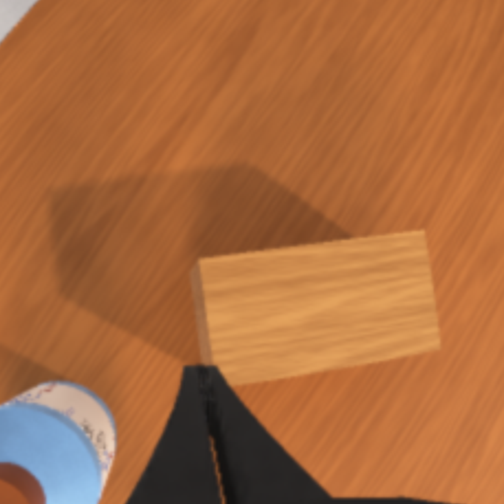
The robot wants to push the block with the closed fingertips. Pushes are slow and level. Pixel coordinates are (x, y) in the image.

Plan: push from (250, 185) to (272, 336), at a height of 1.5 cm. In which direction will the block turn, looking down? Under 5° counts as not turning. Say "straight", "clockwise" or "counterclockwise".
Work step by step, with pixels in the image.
In the image, it goes mostly down.
The center of mass is at (306, 308). Projected to the push's height, it's at (296, 308).
The push's line passes left of the center of mass.
Pushing down, left of the center of mass, turns it counterclockwise.
Answer: counterclockwise
